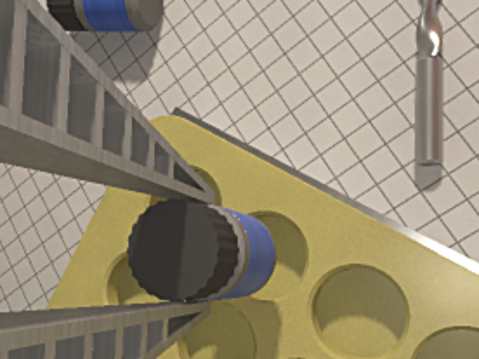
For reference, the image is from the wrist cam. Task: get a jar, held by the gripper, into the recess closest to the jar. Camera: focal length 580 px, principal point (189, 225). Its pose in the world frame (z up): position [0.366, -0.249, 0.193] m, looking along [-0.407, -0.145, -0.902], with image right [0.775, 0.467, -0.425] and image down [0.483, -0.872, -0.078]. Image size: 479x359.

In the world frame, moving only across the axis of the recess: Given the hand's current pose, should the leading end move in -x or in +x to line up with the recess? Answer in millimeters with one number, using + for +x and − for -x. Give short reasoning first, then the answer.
Move down in the image ≈ -0.2 mm, along [0.43, -0.90, 0.00]
Move away from the camera ≈ -2.7 mm, along [-0.90, -0.43, 0.00]
x: -0.2 × 0.43 + -2.7 × -0.9 = 2.3 mm
Answer: +2.3
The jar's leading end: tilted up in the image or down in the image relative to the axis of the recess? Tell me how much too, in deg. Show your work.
Leading end at (238, 255)
30 mm back along its center line: (192, 251)
If it were straight, that would be at (192, 251)
The difference has a component of 0.1 px up in the image
At about 4.42 px/mm, that's 0.1 / 4.42 = 0.0 mm
Its back end leans asin(0.0 / 30) = 0° that way
Answer: 0°
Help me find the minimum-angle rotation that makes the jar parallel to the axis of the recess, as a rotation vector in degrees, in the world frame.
[0, 0, 0]
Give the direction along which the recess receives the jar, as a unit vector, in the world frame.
[0.00, 0.00, -1.00]
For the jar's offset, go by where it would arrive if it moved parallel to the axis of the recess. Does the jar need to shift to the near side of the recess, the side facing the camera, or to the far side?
near
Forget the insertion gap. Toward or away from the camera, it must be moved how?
Toward the camera
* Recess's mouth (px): (262, 256)
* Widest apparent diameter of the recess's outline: 86 px
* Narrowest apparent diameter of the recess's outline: 82 px
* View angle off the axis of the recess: 18°
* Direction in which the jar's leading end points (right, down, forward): [0.42, 0.08, 0.90]
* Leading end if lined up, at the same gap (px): (247, 255)
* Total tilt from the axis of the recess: 0°
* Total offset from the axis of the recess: 2.7 mm
